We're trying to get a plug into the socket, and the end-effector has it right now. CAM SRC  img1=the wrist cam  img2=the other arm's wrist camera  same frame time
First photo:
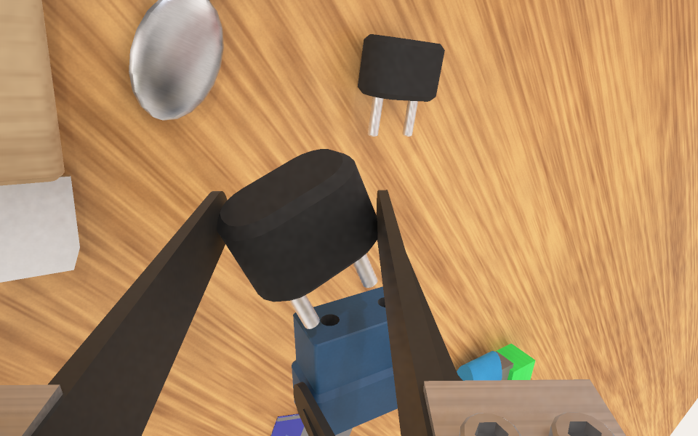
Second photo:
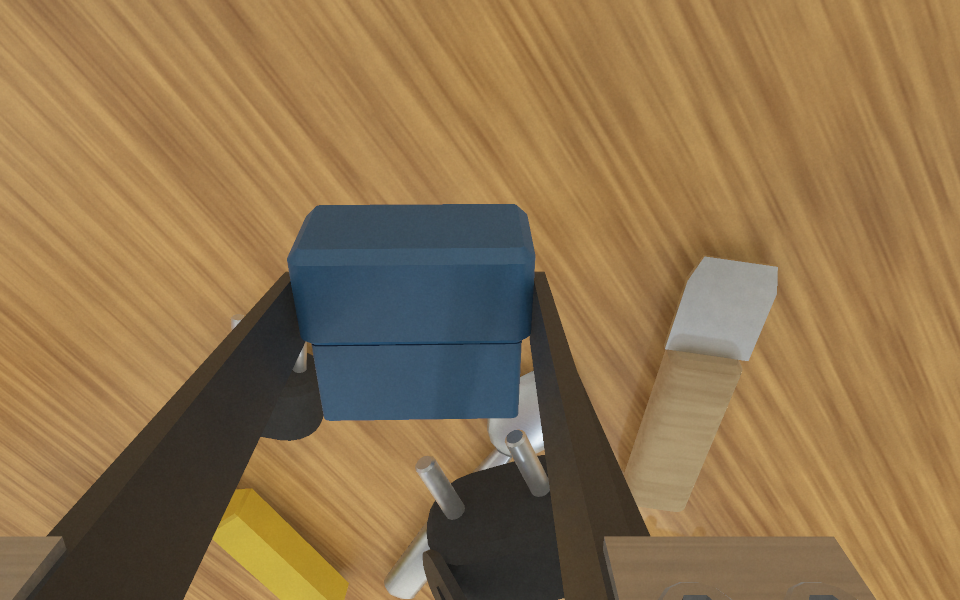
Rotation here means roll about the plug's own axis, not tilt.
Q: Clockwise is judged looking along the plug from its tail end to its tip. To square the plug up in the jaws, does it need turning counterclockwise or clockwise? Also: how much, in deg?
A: Clockwise, 29°

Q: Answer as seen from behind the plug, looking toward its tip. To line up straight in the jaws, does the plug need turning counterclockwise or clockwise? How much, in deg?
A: Clockwise, 29°

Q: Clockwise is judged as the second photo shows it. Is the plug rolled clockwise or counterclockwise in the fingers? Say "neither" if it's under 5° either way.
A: Clockwise

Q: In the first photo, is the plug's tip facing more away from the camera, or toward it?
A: Away
